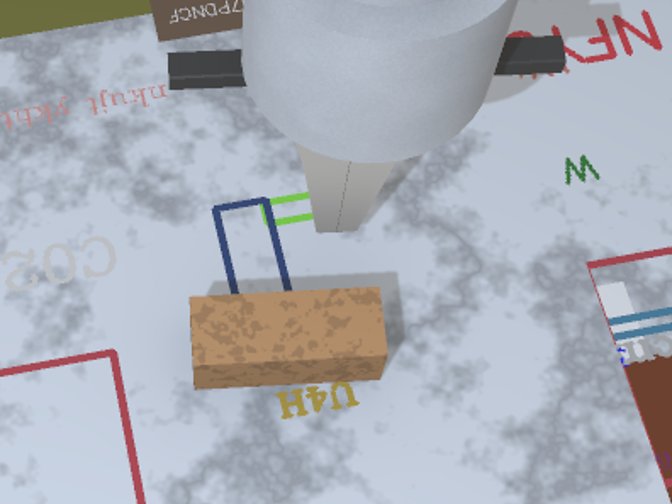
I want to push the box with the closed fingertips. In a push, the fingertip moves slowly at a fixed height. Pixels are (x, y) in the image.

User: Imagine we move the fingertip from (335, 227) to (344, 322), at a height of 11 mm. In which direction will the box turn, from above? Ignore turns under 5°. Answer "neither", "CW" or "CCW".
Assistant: CW

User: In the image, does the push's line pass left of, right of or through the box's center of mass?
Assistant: Right of it

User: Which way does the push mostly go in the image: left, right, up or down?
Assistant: down
